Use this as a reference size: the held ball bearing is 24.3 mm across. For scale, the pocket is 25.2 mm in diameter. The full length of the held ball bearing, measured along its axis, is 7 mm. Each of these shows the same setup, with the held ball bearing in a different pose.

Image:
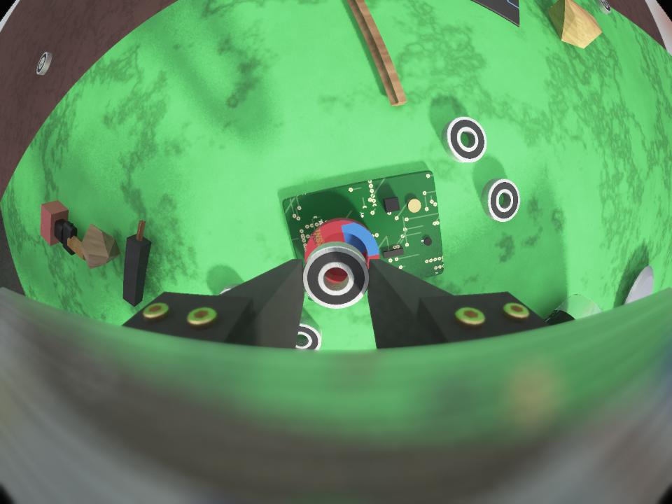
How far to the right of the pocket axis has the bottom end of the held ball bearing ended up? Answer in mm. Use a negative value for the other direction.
-2.8
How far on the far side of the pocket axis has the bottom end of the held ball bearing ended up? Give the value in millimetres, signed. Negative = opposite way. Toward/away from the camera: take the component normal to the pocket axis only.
-2.8
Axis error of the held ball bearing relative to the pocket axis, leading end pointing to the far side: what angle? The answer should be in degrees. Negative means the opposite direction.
+1
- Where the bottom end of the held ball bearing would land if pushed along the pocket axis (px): (336, 252)
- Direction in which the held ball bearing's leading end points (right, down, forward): [0.01, -0.28, 0.96]
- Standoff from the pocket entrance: 24.9 mm

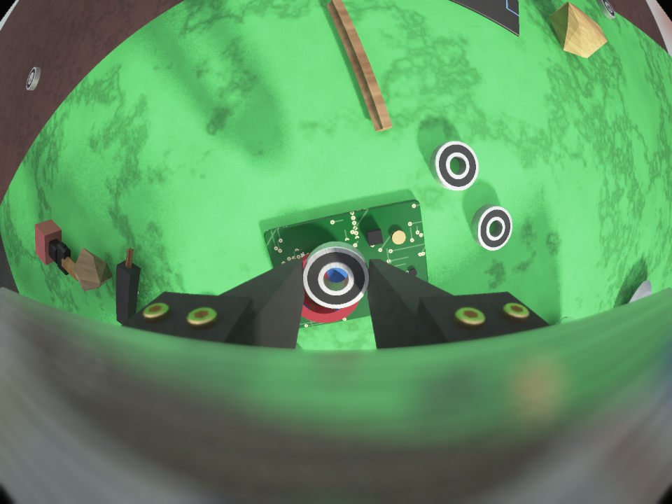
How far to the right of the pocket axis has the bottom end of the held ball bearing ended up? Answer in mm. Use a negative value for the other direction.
+4.8
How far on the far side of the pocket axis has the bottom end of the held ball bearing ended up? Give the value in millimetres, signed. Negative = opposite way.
-18.2
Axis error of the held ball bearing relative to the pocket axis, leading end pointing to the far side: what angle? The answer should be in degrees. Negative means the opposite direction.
0
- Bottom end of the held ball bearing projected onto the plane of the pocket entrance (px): (336, 256)
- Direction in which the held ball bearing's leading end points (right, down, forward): [0.00, -0.30, 0.95]
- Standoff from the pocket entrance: 18.7 mm

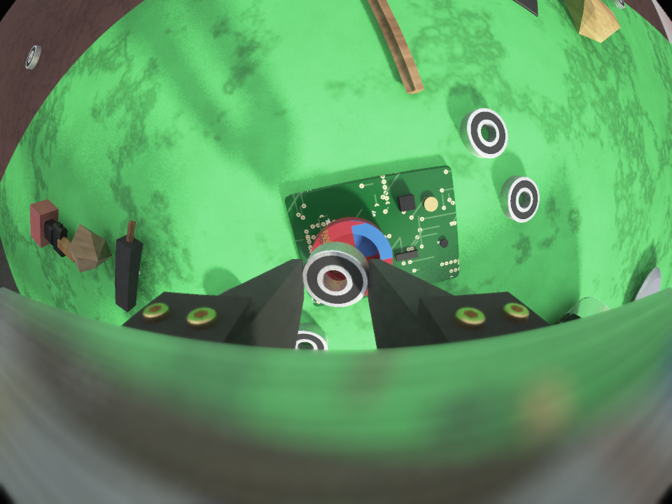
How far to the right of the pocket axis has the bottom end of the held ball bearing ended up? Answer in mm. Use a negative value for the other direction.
-6.0
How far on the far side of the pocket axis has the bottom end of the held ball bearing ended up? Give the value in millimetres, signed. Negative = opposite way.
-2.1
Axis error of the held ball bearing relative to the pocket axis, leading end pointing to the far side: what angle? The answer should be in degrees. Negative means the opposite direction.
-7
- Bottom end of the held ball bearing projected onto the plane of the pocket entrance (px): (337, 258)
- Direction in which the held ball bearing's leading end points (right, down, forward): [0.17, -0.44, 0.88]
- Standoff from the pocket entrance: 13.2 mm

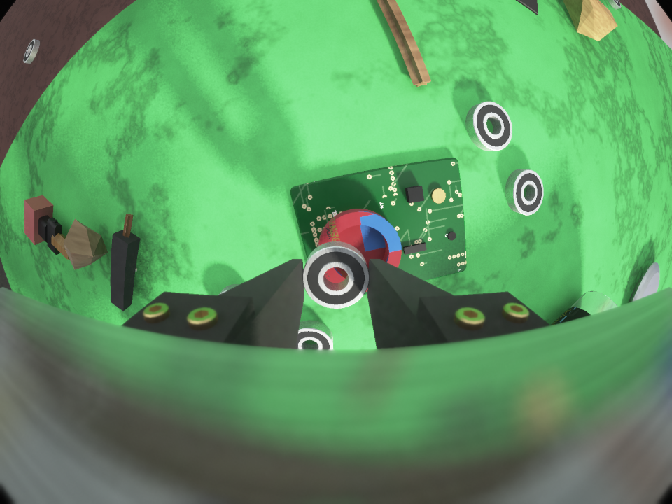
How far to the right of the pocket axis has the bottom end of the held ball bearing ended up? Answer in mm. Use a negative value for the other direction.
-10.8
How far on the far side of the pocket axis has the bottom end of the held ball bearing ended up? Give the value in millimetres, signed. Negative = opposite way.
+1.5
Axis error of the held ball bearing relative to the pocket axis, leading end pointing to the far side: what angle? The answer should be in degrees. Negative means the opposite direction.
+2
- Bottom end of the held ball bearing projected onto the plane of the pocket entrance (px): (335, 262)
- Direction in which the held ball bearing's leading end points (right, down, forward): [0.00, -0.28, 0.96]
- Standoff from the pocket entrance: 10.4 mm

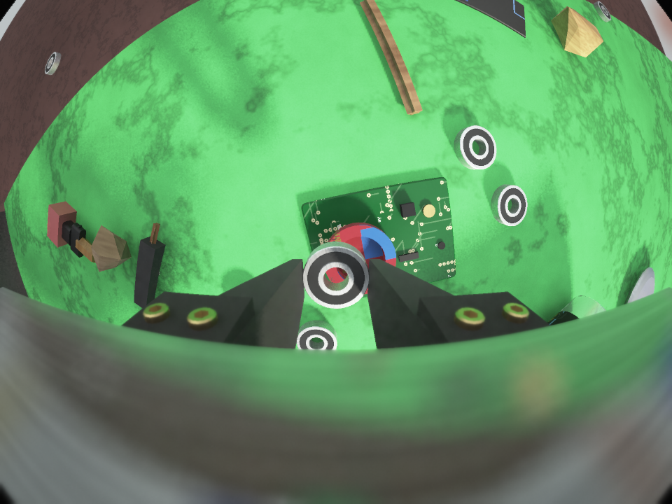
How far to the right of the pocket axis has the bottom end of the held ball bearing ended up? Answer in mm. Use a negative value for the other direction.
-11.2
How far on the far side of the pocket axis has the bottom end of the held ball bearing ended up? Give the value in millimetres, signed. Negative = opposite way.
-6.4
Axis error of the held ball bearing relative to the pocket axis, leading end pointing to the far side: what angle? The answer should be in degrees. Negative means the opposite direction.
-1
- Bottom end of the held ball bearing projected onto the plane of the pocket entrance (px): (336, 252)
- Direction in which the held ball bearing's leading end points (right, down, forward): [0.00, -0.28, 0.96]
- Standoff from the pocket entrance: 27.1 mm

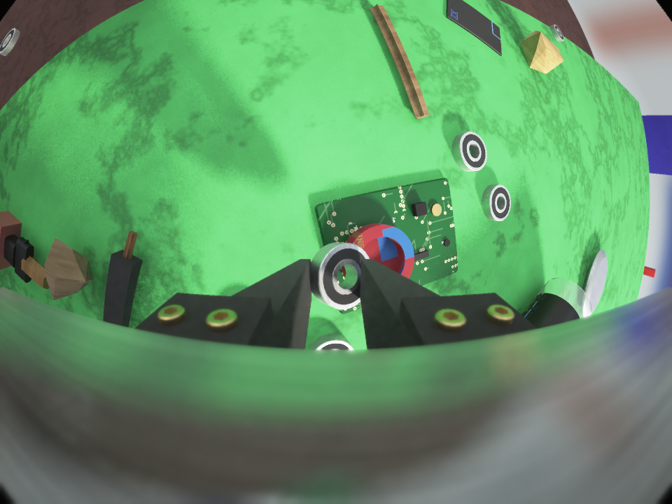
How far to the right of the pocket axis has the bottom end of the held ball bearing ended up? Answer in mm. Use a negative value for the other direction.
-26.8
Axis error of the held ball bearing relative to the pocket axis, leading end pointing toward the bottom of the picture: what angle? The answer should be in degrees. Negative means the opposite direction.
+6
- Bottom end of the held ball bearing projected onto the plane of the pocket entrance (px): (327, 264)
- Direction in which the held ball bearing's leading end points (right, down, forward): [-0.56, -0.06, 0.83]
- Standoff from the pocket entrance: 15.7 mm

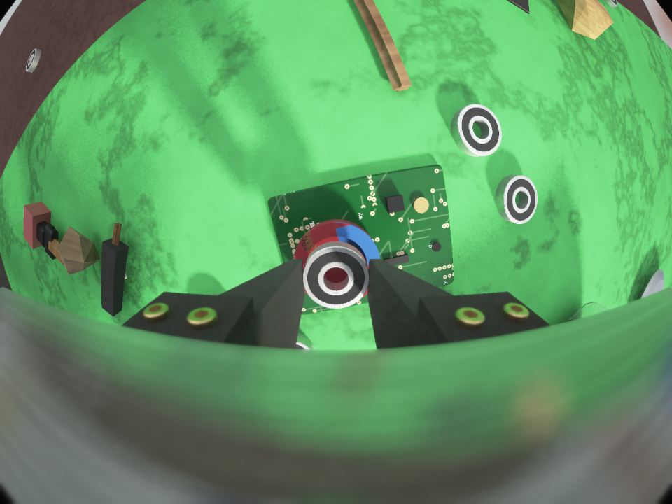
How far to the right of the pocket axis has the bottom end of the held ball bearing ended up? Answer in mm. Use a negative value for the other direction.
-0.3
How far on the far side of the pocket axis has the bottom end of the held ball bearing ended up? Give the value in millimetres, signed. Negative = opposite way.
0.0
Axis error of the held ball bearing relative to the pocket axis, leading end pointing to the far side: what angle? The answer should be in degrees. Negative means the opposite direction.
0
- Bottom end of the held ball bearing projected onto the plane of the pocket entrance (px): (336, 266)
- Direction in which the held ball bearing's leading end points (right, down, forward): [0.00, -0.28, 0.96]
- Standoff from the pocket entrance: 6.5 mm

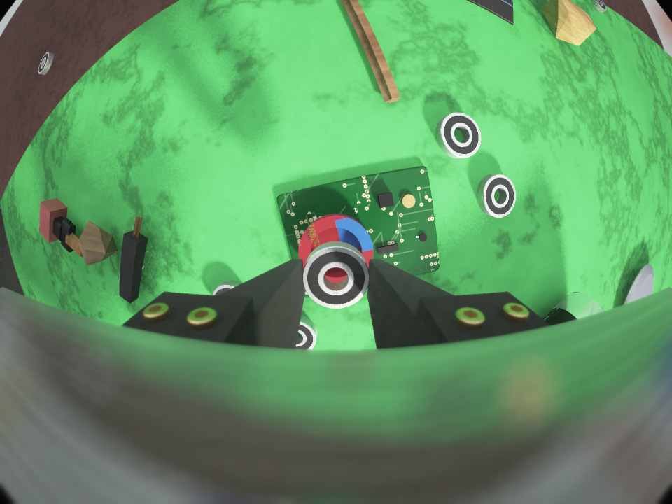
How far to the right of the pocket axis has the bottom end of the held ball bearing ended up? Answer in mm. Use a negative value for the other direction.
0.0
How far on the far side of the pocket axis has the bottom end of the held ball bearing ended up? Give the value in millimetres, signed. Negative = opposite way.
0.0
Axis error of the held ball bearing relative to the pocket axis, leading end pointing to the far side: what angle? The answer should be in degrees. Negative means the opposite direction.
0
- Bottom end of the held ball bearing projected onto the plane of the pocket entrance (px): (336, 253)
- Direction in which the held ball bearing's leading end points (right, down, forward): [0.00, -0.28, 0.96]
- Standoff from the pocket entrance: 25.1 mm
